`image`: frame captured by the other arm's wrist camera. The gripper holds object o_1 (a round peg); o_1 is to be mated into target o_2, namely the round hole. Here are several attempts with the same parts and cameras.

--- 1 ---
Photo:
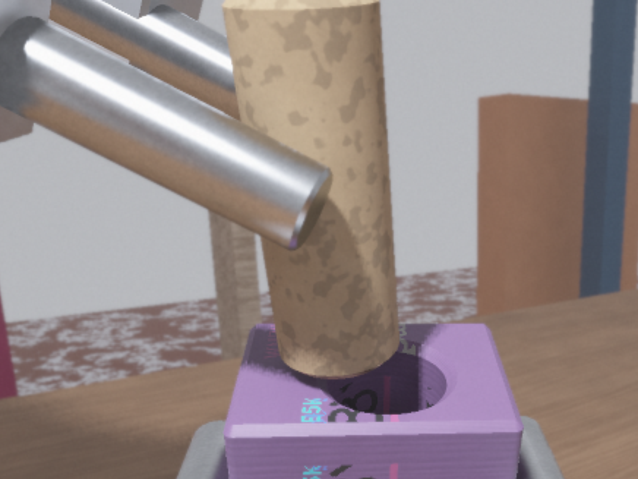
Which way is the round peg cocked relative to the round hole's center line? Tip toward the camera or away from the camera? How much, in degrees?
0°
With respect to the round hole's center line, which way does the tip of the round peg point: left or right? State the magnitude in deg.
5° right
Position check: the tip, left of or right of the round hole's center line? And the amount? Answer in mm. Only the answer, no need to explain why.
9 mm left
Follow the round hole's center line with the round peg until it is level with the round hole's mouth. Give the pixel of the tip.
(340, 364)

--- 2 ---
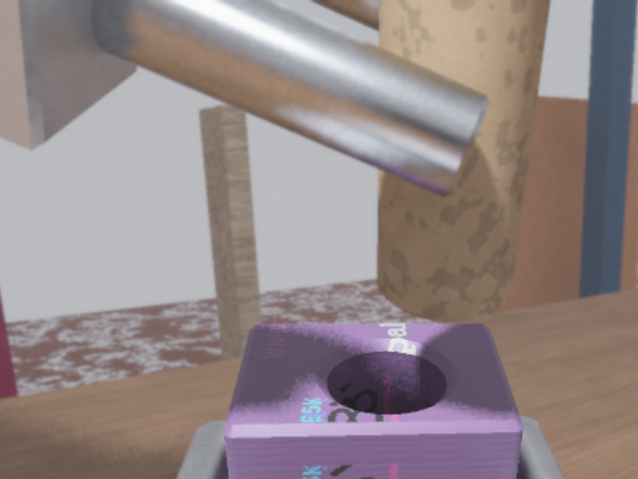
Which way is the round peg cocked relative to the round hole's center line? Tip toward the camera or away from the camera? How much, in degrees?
3° away
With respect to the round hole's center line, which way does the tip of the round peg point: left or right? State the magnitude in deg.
0°
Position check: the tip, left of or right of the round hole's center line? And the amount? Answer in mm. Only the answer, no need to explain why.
10 mm right
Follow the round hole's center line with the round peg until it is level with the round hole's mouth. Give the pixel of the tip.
(437, 391)

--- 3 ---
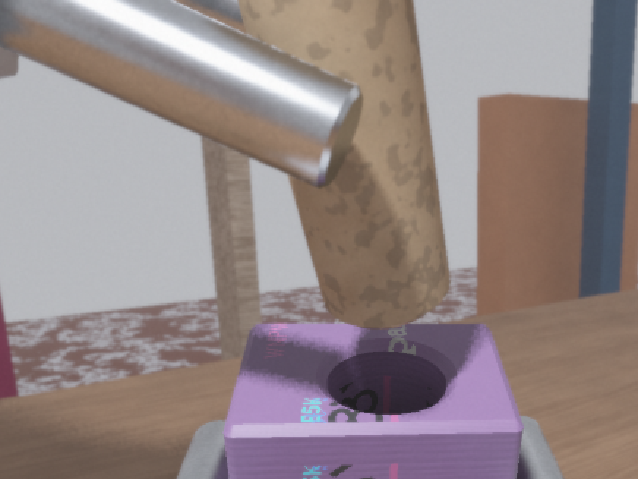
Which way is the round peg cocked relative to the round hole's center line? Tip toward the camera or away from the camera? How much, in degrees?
10° away
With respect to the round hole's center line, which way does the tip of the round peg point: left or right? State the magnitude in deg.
11° right
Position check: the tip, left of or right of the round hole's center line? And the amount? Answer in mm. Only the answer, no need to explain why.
0 mm
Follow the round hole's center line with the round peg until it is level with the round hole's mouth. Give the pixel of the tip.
(386, 373)

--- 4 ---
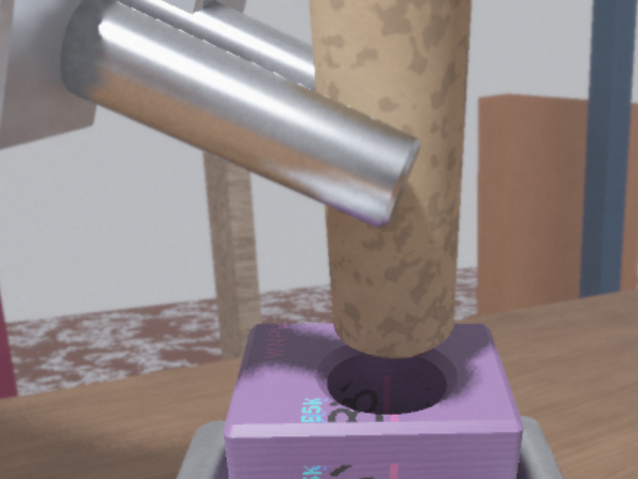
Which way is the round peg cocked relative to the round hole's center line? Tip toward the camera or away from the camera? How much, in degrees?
7° away
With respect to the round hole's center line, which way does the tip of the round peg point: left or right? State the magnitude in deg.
2° right
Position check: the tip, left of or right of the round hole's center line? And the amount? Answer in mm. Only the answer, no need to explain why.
1 mm right
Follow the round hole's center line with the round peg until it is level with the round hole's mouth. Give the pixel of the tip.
(393, 361)

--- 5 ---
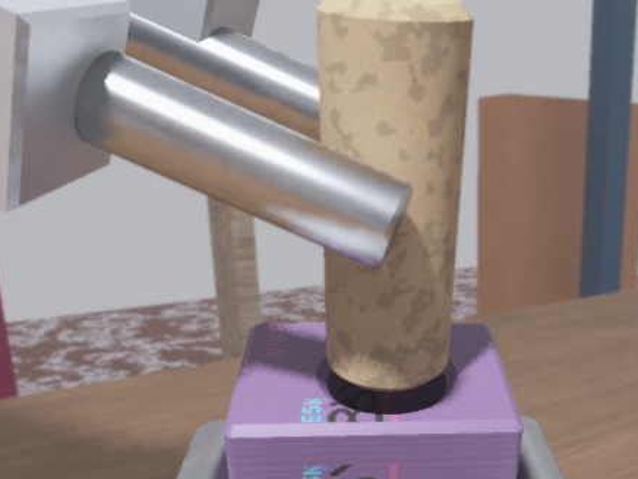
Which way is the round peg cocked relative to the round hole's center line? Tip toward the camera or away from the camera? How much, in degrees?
0°
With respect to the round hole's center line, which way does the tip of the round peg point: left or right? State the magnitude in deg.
0°
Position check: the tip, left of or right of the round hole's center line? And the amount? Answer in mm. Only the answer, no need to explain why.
0 mm
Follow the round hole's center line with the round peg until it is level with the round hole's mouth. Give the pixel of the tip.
(387, 373)

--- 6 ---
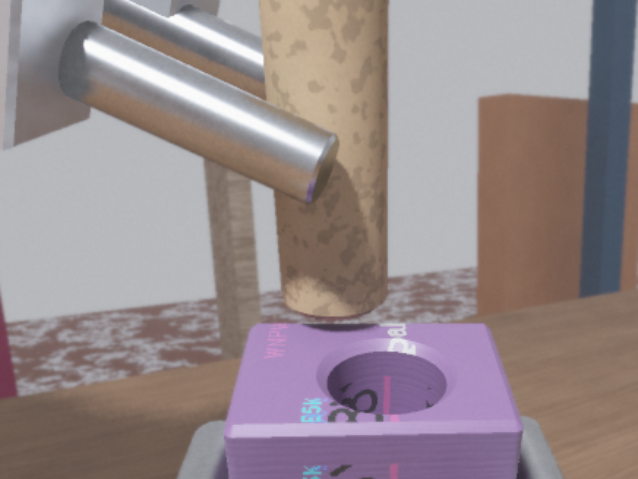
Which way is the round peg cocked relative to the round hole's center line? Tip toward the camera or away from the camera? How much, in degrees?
1° toward
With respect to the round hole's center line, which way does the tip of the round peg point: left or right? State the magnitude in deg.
1° right
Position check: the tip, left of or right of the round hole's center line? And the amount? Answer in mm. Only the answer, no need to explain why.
11 mm left
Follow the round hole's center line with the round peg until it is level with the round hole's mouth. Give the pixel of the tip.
(335, 311)
